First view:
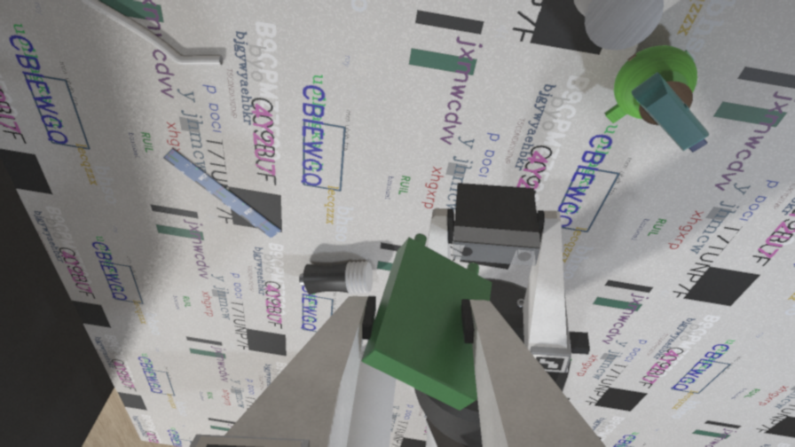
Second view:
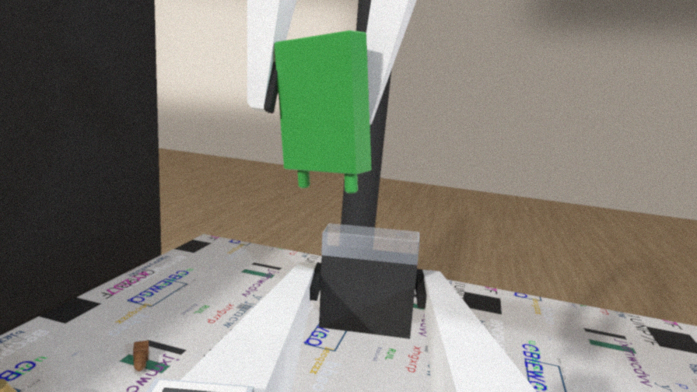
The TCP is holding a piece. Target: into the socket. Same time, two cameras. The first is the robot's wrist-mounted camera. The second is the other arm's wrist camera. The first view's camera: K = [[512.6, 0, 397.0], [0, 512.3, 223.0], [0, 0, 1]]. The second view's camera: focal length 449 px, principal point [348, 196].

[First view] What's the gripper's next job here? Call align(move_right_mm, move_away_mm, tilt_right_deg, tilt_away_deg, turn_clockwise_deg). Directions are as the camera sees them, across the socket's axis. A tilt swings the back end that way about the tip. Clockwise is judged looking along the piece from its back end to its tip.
align(15.6, 10.5, 6, 1, -28)

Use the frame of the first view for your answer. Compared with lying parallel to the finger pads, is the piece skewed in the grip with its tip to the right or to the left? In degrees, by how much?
Right, 10 deg

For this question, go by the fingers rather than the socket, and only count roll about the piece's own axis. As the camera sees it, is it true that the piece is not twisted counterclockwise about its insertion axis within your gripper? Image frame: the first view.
Yes

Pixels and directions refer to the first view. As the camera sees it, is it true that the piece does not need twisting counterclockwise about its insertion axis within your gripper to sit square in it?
No
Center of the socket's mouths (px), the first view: [495, 254]
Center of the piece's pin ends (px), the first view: [447, 251]
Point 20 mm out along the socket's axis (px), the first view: [495, 299]
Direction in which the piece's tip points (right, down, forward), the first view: [0.22, -0.65, 0.72]
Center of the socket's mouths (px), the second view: [371, 231]
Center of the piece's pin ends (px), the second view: [327, 189]
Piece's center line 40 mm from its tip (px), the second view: [319, 63]
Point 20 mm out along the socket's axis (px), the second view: [376, 167]
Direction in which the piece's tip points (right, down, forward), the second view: [0.05, 0.98, 0.21]
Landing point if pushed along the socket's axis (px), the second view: [325, 218]
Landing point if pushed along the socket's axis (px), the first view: [449, 230]

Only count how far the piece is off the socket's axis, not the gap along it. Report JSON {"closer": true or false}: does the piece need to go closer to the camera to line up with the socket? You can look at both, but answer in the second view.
{"closer": true}
